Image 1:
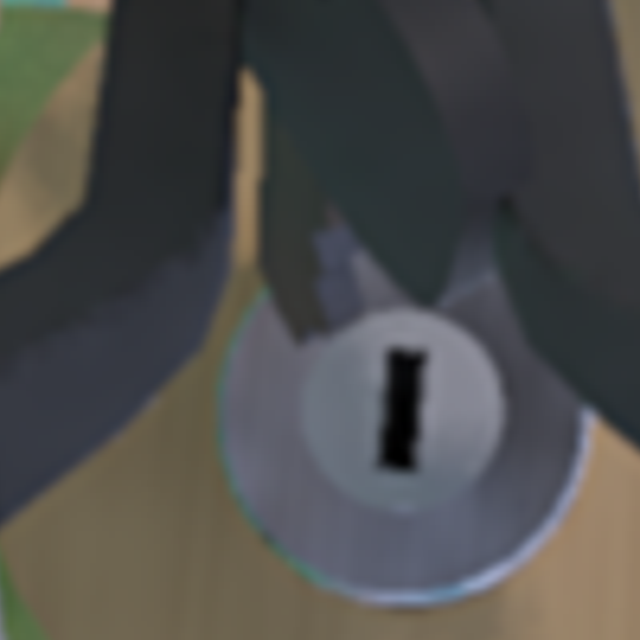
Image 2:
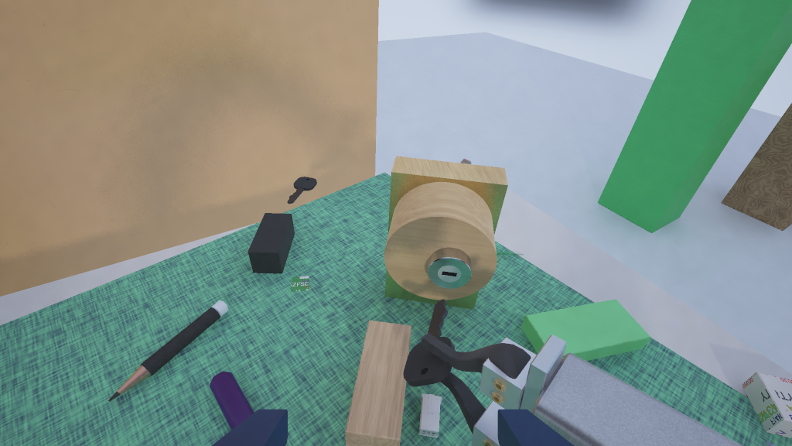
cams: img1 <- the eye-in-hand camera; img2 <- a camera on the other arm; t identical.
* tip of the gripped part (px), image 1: (304, 323)
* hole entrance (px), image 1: (402, 409)
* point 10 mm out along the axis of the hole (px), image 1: (395, 387)
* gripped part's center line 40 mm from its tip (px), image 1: (330, 63)
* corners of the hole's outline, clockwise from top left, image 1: (386, 345), (428, 349), (418, 474), (375, 470)
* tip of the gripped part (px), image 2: (443, 300)
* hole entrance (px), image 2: (449, 273)
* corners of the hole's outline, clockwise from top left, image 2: (442, 271), (457, 273), (456, 276), (441, 274)
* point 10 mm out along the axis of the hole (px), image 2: (449, 285)
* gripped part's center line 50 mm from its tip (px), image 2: (427, 369)
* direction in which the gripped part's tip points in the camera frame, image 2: [0.27, -0.48, 0.83]
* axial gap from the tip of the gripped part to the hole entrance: 17.5 mm
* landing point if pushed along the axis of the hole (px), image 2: (444, 279)
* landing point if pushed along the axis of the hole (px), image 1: (326, 368)
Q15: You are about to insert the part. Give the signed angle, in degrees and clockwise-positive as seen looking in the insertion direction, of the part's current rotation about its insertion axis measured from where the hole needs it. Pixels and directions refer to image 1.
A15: -37°
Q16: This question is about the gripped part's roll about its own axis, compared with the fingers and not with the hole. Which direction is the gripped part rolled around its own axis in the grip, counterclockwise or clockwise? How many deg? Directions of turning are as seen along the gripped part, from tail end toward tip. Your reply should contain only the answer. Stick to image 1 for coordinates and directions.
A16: counterclockwise, 31°
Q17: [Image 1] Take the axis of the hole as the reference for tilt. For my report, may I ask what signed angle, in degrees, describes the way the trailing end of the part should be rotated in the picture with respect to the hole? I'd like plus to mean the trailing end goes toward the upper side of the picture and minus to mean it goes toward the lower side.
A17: -7°
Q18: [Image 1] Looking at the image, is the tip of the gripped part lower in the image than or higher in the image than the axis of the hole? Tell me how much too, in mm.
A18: higher, 3.1 mm
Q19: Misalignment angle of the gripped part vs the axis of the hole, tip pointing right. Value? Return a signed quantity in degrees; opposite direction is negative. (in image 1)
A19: -7
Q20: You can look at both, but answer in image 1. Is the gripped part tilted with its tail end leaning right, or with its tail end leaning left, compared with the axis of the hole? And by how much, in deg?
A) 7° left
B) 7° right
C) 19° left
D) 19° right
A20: B
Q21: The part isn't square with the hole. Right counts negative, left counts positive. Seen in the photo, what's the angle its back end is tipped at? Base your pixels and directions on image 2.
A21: 7°
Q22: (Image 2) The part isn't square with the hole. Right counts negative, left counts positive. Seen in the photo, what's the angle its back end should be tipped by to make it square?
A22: -7°
